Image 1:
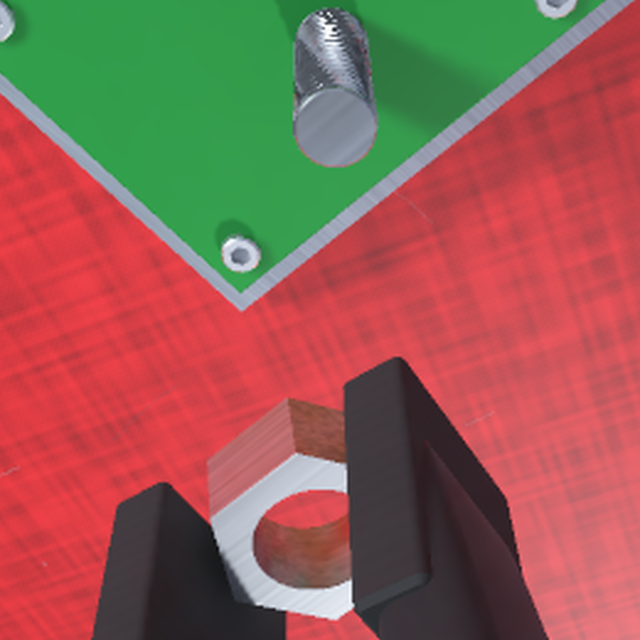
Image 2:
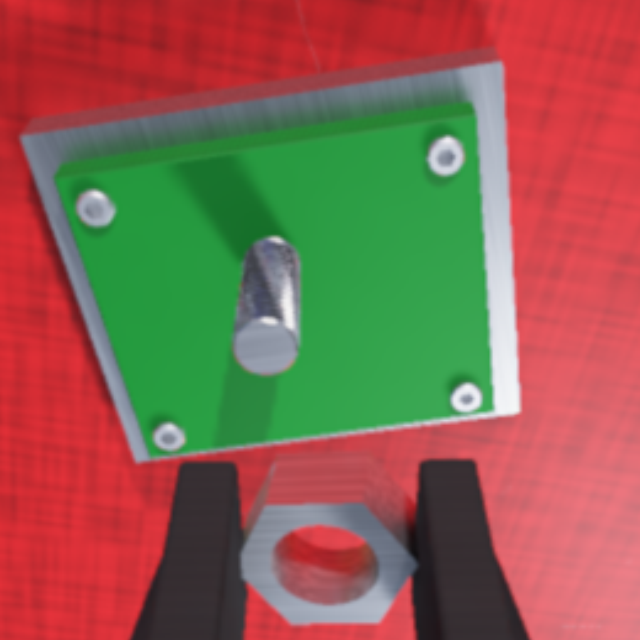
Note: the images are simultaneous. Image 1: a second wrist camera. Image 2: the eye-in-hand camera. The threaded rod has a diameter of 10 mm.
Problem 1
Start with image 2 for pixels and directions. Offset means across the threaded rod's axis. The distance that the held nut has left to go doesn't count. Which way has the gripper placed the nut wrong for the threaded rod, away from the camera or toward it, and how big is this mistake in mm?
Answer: Toward the camera, 9.0 mm.

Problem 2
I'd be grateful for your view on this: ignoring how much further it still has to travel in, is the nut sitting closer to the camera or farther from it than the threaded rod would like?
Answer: closer

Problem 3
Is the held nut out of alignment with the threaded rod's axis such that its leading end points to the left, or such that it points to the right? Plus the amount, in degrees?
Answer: right, 6°
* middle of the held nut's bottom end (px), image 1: (307, 480)
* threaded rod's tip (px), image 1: (335, 129)
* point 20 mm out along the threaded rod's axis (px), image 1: (340, 210)
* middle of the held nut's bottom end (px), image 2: (333, 511)
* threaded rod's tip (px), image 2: (265, 348)
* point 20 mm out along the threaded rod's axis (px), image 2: (258, 426)
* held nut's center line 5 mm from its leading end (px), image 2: (328, 542)
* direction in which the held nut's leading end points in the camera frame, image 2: [0.08, -0.62, 0.78]
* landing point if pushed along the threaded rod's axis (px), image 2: (330, 297)
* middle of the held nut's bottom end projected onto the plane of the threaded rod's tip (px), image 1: (306, 226)
